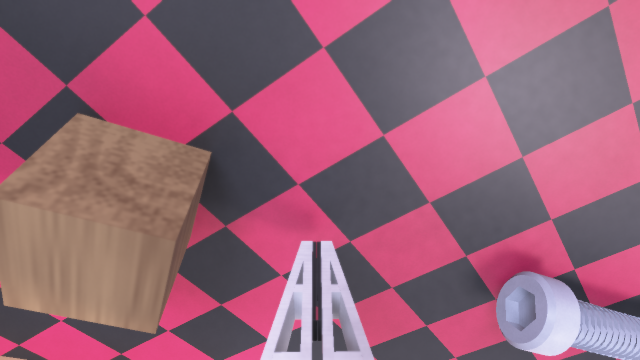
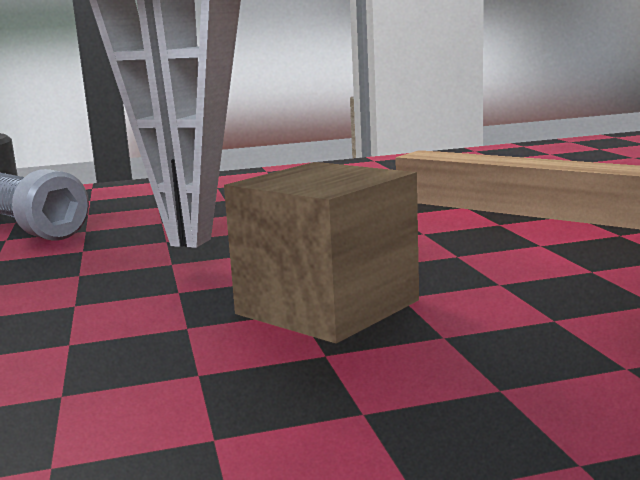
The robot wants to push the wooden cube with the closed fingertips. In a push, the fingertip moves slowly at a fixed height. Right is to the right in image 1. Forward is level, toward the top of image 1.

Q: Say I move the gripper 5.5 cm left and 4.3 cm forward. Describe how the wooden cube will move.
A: It slides, and turns counterclockwise by about 50° (seen from above).
